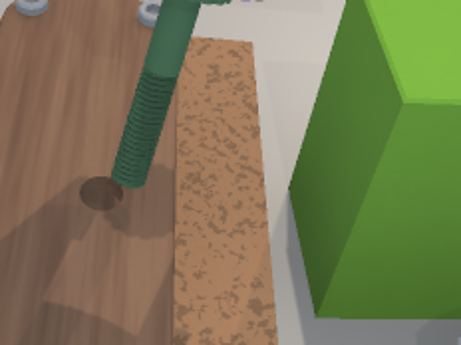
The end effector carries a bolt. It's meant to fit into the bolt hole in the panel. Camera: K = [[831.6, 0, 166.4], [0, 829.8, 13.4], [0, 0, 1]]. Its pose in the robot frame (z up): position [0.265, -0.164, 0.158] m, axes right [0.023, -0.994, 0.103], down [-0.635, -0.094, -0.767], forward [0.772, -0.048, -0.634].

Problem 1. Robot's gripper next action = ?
Tilt the bolt's top 10 degrees left and 20 degrees towards the camera, pivoting on its leading end. Shift the bolt 4 mm left. Then push it straight in.
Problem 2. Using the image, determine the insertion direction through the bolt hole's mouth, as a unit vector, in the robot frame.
[0.00, 0.00, -1.00]
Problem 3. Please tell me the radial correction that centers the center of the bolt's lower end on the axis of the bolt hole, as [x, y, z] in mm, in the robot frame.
[0.1, 4.1, 0.0]
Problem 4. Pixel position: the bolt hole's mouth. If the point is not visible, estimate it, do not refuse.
[101, 193]
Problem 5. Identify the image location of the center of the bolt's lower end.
[128, 178]
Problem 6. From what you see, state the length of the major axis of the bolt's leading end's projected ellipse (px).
36
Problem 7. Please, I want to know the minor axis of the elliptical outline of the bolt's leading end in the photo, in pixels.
18
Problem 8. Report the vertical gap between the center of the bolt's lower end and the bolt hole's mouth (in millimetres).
4
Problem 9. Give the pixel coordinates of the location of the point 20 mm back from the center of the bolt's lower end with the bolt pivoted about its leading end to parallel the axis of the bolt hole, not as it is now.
[138, 91]
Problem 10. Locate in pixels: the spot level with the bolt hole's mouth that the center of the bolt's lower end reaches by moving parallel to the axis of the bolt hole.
[126, 195]
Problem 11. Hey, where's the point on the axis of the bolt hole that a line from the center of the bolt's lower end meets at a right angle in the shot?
[102, 176]
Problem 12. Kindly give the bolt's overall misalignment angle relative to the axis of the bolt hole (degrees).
22
